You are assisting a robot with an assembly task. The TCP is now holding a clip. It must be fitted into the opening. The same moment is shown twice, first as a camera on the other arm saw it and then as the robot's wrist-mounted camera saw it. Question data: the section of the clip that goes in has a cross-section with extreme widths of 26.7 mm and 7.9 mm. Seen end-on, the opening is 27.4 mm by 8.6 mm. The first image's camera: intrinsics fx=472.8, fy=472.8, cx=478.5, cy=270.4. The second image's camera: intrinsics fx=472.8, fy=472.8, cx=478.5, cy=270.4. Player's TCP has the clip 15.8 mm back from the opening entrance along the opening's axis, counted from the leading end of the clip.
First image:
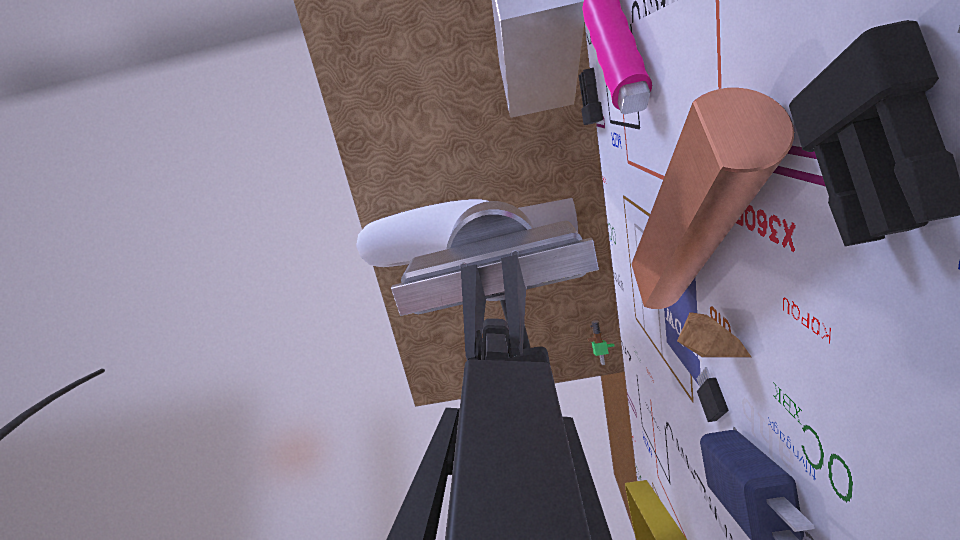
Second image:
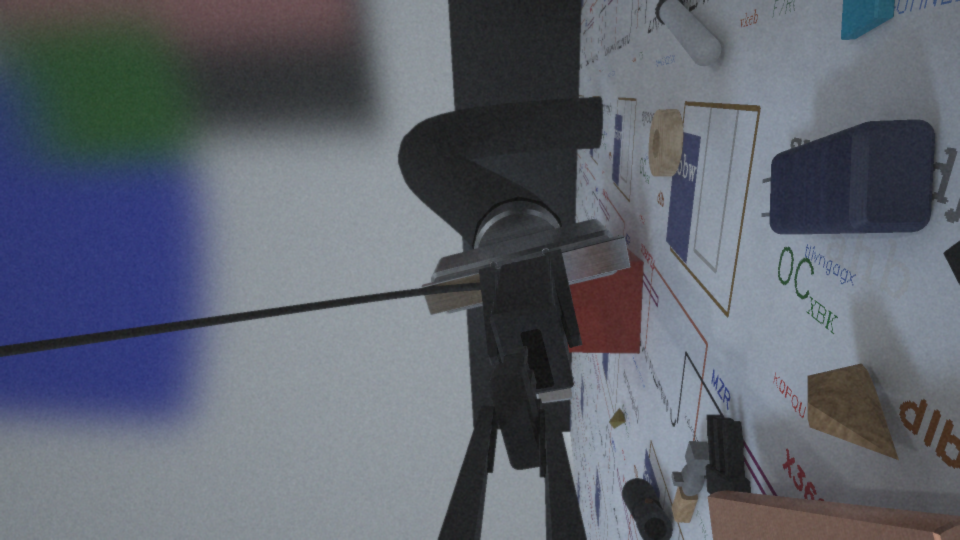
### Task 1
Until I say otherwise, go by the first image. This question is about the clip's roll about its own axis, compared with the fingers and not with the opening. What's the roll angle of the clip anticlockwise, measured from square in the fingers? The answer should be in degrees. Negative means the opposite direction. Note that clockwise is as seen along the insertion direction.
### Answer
17
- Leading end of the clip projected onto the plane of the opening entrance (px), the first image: [495, 409]
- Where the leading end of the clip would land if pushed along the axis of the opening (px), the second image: [525, 357]
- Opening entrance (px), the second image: [537, 359]
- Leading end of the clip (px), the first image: [495, 383]
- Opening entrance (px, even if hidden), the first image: [510, 404]
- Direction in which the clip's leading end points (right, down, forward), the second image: [0.16, -0.14, 0.98]

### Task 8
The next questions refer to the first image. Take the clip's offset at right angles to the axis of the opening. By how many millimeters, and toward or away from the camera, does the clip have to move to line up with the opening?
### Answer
1.8 mm toward the camera.

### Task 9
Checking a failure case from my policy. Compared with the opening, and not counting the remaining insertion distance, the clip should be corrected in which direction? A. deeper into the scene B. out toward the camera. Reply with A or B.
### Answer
B
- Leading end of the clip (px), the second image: [524, 377]
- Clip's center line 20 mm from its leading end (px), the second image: [520, 398]
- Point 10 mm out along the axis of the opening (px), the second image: [537, 372]
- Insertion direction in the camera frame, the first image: [-0.03, 0.31, -0.95]
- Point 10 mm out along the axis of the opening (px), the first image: [509, 387]
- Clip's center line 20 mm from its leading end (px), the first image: [494, 365]

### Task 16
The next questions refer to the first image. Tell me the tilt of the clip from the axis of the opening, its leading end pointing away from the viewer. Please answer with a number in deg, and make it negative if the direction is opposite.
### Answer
-10

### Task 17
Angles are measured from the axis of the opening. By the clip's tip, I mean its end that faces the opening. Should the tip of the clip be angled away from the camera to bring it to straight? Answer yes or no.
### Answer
yes

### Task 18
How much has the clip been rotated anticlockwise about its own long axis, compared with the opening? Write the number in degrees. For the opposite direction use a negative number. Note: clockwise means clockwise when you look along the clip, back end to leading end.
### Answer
1
